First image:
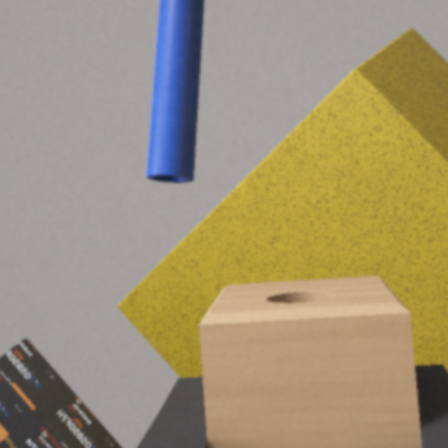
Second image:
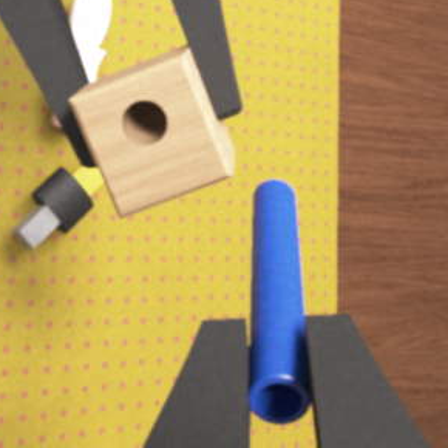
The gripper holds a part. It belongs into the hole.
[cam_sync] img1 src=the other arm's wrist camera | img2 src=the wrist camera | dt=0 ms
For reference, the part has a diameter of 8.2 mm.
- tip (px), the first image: (170, 178)
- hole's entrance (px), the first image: (301, 296)
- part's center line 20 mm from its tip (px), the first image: (177, 68)
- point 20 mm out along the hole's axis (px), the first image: (289, 156)
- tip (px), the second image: (274, 198)
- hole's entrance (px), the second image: (144, 122)
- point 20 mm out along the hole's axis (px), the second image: (132, 144)
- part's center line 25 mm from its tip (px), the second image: (276, 274)
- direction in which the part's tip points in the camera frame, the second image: [0.07, -0.35, 0.93]
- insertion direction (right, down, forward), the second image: [0.05, -0.14, 0.99]
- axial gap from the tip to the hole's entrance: 18.2 mm
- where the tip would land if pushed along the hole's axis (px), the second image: (270, 173)
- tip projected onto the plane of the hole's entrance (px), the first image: (177, 285)
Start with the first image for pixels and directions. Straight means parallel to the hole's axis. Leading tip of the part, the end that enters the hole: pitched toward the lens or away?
Toward the lens
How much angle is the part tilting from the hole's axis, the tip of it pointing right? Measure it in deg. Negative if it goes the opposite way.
-7
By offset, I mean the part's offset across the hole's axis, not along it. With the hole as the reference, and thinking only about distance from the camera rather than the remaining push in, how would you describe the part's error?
Further from the camera than the target
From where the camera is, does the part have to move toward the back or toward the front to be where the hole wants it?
front
